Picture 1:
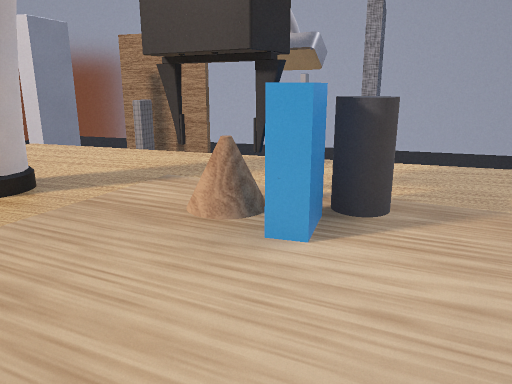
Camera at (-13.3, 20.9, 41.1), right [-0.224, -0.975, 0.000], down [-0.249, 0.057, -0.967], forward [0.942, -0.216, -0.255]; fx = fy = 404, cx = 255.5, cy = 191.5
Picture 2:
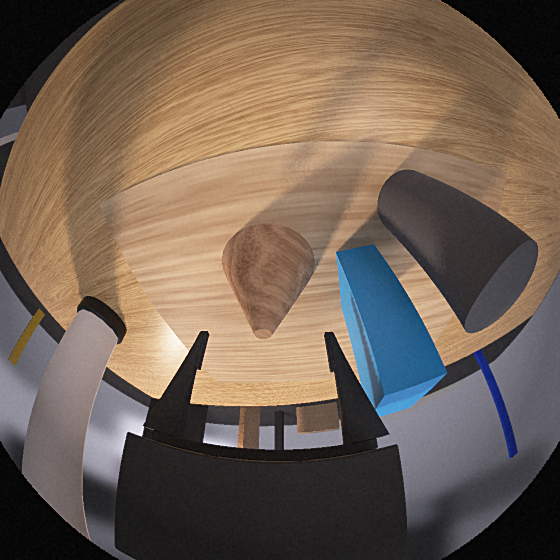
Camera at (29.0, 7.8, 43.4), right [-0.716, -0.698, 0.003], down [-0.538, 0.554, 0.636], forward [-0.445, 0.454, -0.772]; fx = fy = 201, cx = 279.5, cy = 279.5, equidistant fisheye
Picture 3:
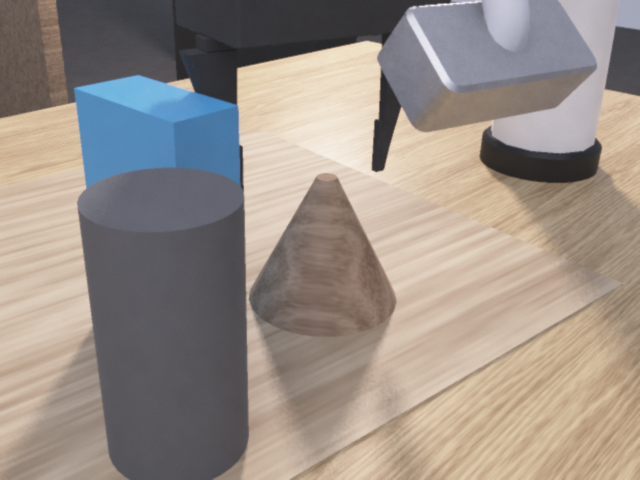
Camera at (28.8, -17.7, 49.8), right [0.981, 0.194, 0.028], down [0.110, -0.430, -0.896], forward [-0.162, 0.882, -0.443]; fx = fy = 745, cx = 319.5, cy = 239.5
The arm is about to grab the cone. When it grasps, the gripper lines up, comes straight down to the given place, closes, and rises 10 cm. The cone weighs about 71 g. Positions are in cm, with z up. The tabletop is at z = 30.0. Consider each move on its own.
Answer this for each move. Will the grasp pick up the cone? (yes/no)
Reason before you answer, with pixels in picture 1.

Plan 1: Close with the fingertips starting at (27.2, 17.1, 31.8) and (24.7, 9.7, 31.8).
Open fingertips: (204, 179) and (280, 181)
Their height above the table: 1.8 cm
Way in: clear.
Between the pads: nothing. They close 0.3 cm to the side of it.
Answer: no

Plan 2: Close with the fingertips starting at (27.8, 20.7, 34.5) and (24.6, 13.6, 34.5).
Open fingertips: (166, 153) and (242, 156)
Their height above the table: 4.5 cm
Way in: clear.
Between the pads: nothing. They close 0.4 cm to the side of it.
Answer: no
